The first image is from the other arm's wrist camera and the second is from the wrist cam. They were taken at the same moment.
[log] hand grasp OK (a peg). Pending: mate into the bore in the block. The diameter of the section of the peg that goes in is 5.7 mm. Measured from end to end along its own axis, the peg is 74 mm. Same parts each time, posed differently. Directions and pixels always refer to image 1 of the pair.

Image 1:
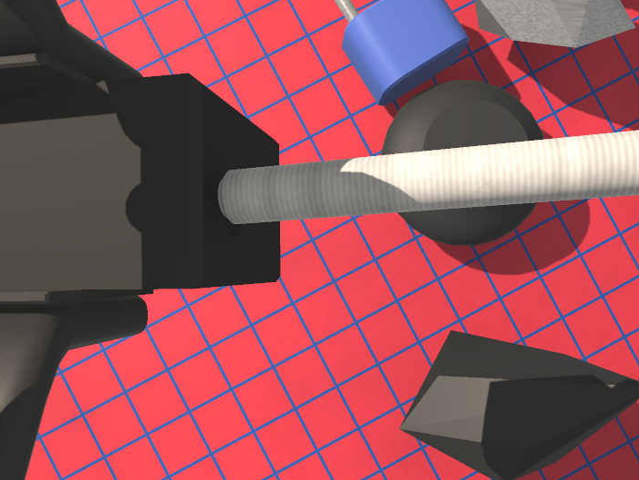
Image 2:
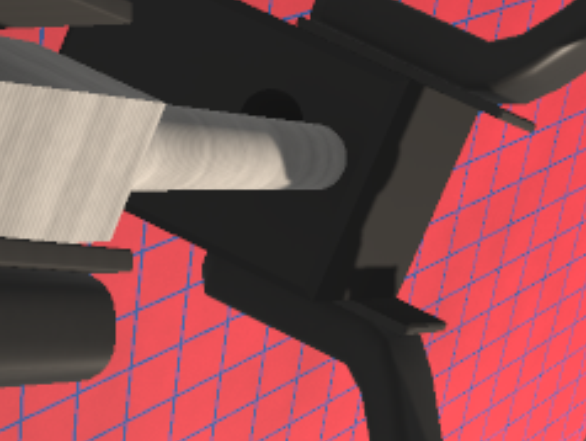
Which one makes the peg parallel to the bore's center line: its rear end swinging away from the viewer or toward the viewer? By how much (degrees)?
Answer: 2 degrees away
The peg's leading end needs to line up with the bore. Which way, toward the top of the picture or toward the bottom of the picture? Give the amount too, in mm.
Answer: 2 mm down
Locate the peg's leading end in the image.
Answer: [225, 198]
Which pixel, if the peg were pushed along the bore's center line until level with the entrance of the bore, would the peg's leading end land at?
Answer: [214, 198]

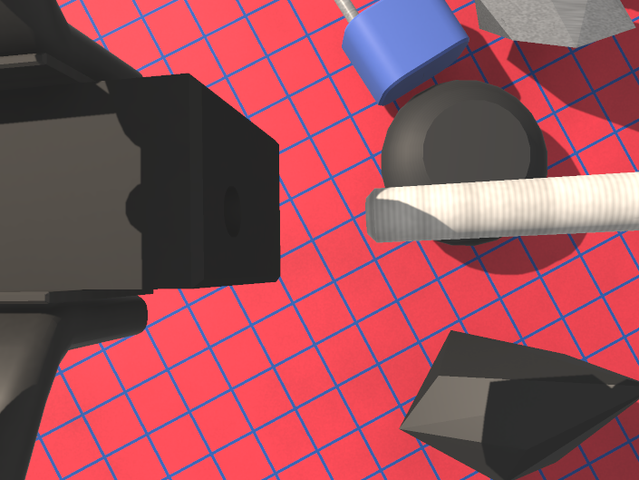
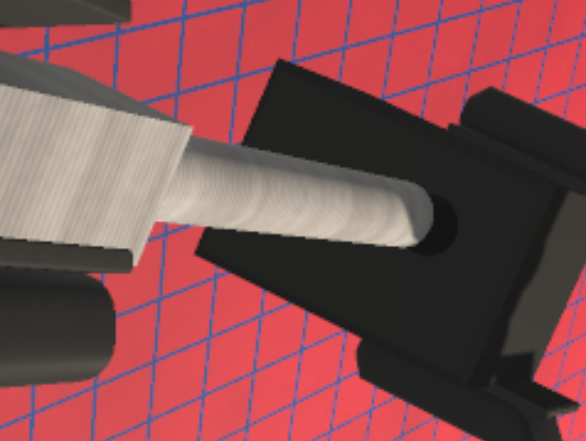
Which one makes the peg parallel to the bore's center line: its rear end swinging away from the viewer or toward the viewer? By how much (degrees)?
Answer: 3 degrees toward
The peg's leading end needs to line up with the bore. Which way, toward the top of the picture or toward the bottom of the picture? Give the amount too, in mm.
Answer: 1 mm up
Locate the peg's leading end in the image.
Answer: [366, 216]
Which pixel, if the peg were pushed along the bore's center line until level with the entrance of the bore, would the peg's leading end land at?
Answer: [224, 220]

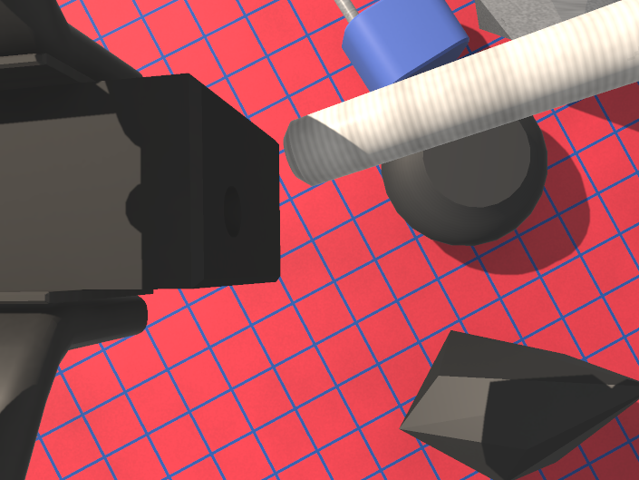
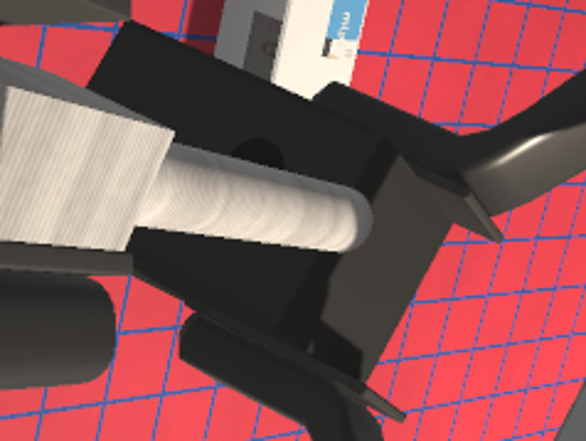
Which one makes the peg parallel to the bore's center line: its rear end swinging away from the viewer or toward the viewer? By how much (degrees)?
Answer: 4 degrees away
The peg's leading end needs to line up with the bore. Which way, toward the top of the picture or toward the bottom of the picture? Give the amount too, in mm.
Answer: 5 mm down
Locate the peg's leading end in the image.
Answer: [292, 157]
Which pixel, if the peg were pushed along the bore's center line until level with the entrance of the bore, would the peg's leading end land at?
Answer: [170, 163]

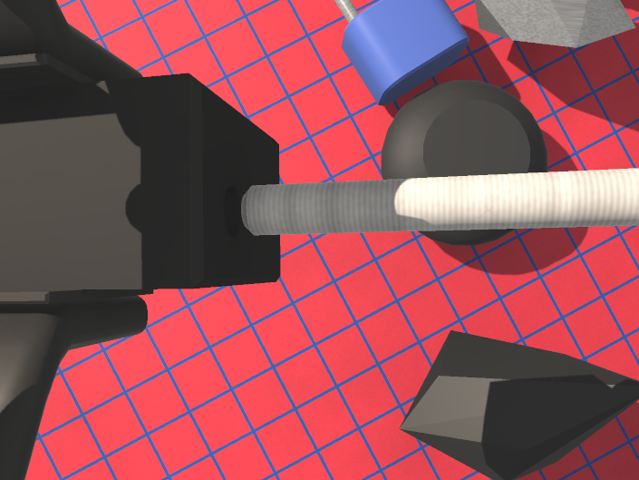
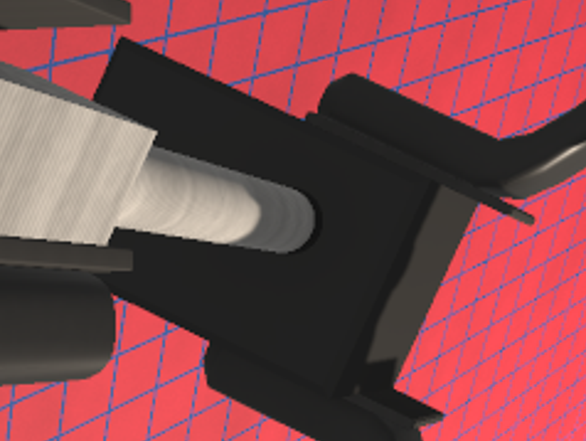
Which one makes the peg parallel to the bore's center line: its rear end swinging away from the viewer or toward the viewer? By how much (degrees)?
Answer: 0 degrees
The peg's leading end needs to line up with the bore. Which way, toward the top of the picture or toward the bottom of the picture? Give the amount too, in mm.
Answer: 0 mm
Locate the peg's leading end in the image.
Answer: [246, 210]
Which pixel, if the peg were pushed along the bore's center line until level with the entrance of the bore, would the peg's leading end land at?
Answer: [232, 211]
